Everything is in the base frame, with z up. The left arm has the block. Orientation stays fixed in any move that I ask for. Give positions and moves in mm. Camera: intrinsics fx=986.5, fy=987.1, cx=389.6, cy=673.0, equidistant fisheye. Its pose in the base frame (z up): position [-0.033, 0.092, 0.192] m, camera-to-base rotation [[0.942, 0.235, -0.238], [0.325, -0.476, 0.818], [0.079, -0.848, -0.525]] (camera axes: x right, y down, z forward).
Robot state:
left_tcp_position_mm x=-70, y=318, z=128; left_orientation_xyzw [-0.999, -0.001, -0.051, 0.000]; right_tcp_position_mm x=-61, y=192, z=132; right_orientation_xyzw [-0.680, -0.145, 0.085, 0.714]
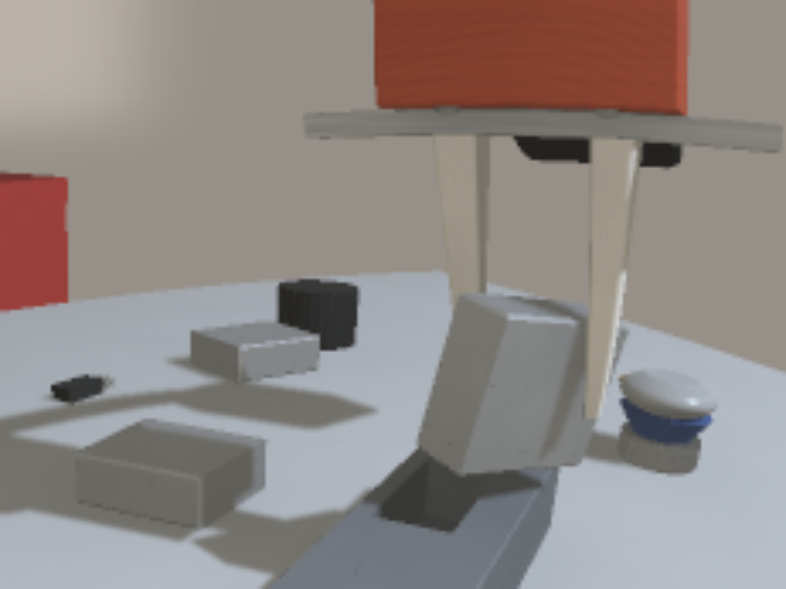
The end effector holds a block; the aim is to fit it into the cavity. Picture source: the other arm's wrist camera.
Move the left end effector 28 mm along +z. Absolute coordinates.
x=-70, y=318, z=156
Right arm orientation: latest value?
[-0.680, -0.145, 0.085, 0.714]
